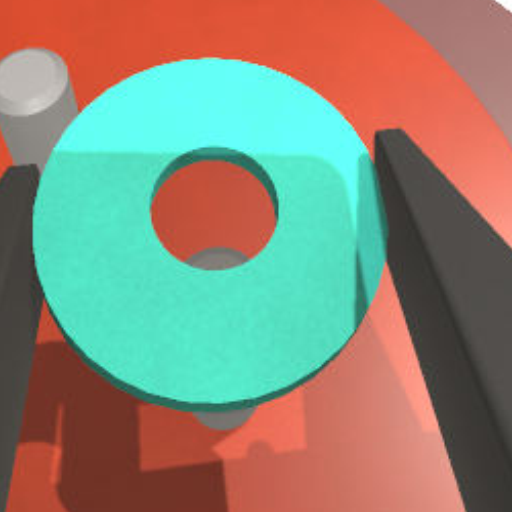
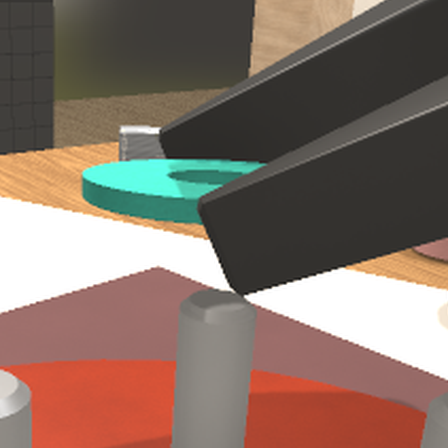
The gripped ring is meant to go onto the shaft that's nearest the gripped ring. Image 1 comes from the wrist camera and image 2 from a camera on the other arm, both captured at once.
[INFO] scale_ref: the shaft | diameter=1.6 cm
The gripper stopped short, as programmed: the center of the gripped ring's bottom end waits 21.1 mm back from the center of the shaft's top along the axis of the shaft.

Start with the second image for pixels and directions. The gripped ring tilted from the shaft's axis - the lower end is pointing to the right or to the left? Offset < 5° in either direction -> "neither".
neither

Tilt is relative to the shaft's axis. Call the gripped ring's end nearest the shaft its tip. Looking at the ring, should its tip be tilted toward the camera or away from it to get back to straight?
away

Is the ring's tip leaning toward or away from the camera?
It's leaning toward the camera.

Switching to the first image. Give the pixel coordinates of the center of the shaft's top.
(217, 289)

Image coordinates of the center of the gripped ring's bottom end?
(212, 218)

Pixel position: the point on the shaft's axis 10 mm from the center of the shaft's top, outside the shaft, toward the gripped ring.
(215, 265)

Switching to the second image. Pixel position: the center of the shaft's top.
(218, 299)

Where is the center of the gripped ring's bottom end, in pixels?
(214, 199)

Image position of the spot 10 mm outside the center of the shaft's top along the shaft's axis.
(222, 253)

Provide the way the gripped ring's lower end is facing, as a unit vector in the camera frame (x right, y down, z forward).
[-0.04, 0.95, 0.31]

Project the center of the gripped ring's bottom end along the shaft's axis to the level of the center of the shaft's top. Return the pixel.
(206, 299)

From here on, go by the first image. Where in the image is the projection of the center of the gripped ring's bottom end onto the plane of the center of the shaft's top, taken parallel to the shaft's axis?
(216, 274)
